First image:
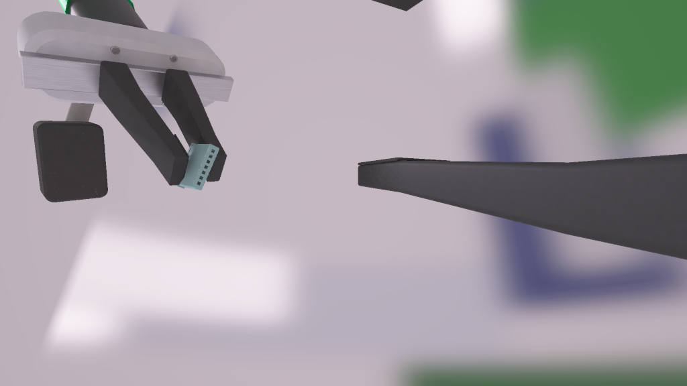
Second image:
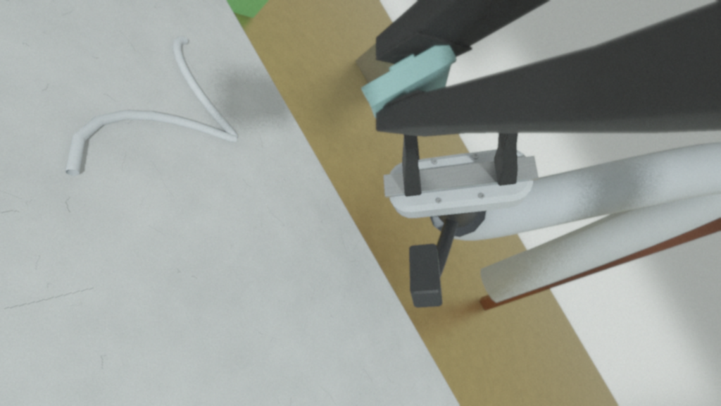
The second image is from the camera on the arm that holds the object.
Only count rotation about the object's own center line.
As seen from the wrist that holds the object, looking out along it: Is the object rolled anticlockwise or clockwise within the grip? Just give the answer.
Anticlockwise
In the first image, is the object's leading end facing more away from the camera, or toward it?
Toward
